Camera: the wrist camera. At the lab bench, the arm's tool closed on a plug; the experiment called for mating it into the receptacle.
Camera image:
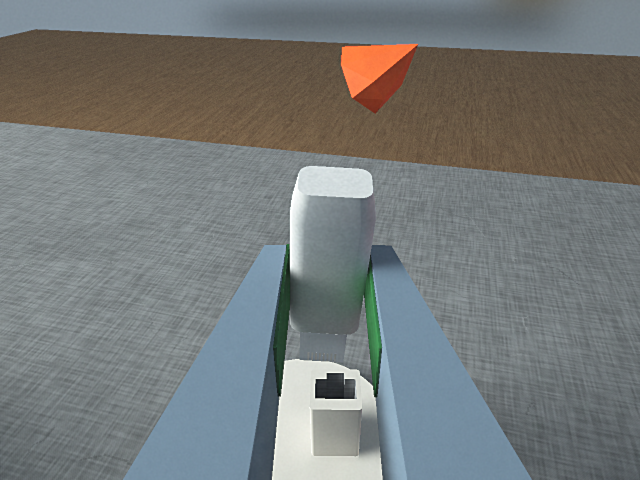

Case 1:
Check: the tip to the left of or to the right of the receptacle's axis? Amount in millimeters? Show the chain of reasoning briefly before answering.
Tip at (321, 351), receptacle at (335, 388)
Gap along the axis ≈ 15.5 mm
Pushed straight in, it lands at (322, 388)
Its miss has a component of 13.6 px to the left
Scale that way ≈ 3.47 px/mm
Offset = 13.6 / 3.47 = 3.9 mm
=> 3.9 mm left

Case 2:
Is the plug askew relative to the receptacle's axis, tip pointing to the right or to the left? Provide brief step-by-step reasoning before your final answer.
Tip at (321, 351)
50 mm back along its center line: (333, 202)
If it were straight, that would be at (320, 185)
The difference has a component of 13.6 px to the right
At about 4.92 px/mm, that's 13.6 / 4.92 = 2.8 mm
Its back end leans asin(2.8 / 50) = 3° that way, so its tip points to the left
=> left

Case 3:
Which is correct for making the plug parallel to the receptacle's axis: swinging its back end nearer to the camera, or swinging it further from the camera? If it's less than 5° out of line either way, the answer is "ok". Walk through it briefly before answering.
Tip at (321, 351)
50 mm back along its center line: (333, 202)
If it were straight, that would be at (320, 185)
The difference has a component of 14.7 px nearer to the camera
At about 2.34 px/mm, that's 14.7 / 2.34 = 6.3 mm
Its back end leans asin(6.3 / 50) = 7° that way, so its tip points further from the camera
=> further

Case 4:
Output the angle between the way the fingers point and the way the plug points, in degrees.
83

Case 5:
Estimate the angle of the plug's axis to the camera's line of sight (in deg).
35
